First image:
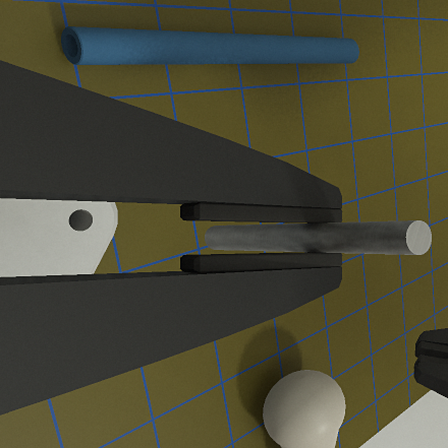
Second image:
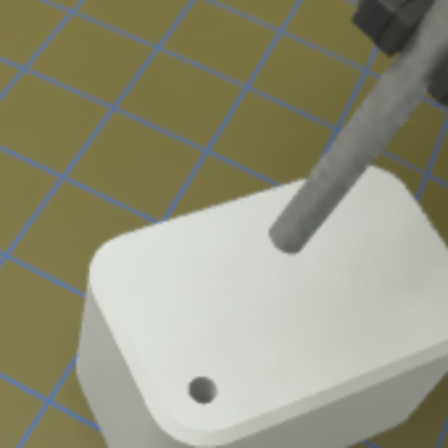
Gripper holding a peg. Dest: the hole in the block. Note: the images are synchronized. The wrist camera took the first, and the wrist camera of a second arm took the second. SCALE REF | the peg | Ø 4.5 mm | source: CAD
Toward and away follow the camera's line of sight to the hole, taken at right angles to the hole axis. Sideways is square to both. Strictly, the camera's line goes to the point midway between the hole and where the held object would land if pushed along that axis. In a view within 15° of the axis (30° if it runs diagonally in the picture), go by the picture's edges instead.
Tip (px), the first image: (217, 237)
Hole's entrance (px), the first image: (80, 220)
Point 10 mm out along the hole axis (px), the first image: (107, 226)
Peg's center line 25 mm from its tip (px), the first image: (293, 237)
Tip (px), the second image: (286, 238)
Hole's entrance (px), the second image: (202, 390)
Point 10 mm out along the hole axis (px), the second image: (214, 361)
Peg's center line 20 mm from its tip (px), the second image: (371, 128)
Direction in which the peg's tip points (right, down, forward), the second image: [-0.23, 0.50, 0.84]
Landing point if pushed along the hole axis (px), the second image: (214, 399)
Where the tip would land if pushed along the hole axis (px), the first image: (81, 209)

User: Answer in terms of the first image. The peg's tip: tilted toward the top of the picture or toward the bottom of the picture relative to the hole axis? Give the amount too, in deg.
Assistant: Down, 6°

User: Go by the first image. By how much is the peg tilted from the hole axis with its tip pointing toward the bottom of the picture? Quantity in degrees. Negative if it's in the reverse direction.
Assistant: 6

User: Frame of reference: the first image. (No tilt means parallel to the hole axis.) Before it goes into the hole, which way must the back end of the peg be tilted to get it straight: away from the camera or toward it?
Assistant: The back end must be tilted 12° away from the camera.

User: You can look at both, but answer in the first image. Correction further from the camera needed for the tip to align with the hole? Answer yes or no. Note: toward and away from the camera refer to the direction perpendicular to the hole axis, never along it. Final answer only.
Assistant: Yes

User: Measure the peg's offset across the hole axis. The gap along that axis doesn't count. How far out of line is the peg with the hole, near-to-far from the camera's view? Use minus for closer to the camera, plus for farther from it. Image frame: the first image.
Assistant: -0.6 mm

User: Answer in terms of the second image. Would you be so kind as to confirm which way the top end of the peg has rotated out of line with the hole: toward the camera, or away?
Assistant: Away

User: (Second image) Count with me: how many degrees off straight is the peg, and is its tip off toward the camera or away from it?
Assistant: 8 degrees, toward the camera.

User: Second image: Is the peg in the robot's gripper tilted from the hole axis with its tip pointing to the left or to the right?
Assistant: Left

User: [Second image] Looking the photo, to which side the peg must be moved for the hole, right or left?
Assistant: Left

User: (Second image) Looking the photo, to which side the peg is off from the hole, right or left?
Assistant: Right
